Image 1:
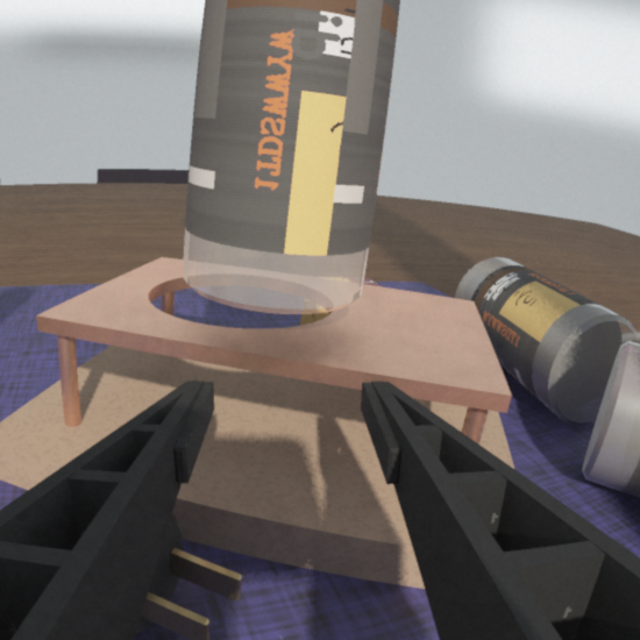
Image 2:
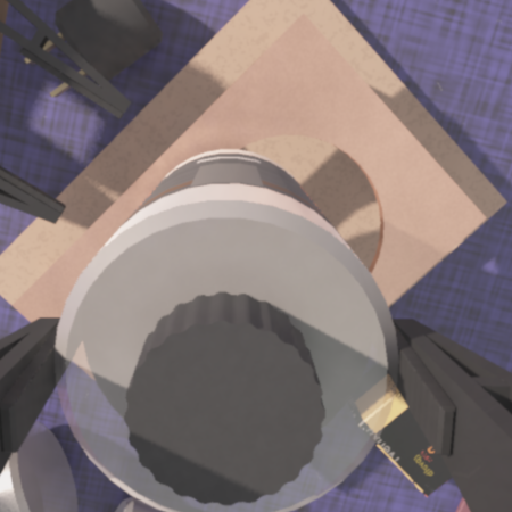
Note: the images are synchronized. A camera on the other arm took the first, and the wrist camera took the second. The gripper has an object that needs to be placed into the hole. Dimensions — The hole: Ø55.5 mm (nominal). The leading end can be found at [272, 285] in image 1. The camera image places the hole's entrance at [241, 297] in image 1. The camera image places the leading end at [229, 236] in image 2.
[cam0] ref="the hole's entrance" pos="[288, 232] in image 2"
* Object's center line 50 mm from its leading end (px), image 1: [292, 96]
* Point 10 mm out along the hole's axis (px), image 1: [243, 264]
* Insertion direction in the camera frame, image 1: [-0.08, 0.94, 0.34]
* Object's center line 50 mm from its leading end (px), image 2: [227, 283]
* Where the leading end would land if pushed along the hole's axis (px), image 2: [228, 230]
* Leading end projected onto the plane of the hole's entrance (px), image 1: [269, 314]
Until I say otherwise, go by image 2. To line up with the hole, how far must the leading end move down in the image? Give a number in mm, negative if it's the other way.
0.5
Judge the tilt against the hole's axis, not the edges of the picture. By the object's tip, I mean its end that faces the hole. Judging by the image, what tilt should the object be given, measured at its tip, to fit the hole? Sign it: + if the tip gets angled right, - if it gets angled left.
-2°
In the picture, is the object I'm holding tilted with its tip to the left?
No
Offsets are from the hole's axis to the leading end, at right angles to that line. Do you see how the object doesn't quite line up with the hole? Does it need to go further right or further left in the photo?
It needs to go further right.
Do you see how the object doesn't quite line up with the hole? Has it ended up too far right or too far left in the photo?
It's ended up too far left.
